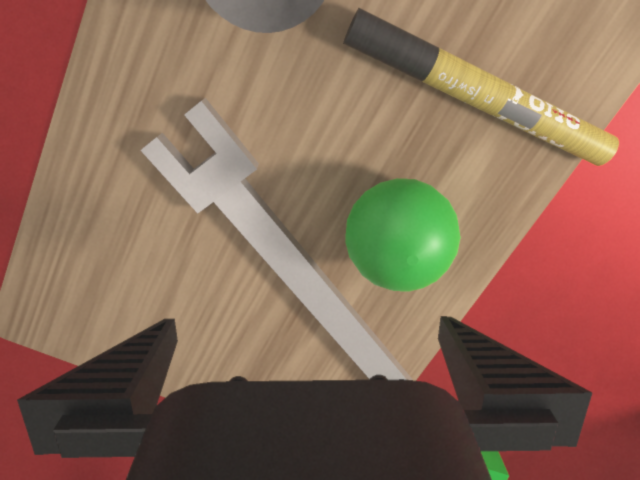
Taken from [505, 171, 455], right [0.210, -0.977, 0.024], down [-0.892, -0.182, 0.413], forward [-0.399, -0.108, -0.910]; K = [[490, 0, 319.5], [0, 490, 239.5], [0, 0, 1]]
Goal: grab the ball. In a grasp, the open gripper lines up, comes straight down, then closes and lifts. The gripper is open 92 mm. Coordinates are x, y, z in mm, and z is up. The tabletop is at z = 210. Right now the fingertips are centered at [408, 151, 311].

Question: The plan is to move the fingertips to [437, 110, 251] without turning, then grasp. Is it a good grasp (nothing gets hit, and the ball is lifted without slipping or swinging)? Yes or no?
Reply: No

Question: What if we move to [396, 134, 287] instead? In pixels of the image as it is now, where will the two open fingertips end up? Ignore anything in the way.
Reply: [230, 324] and [455, 322]

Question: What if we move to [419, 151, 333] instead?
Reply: [162, 340] and [468, 337]

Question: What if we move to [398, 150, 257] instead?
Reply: [205, 280] and [406, 279]

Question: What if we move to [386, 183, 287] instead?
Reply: [104, 326] and [332, 324]
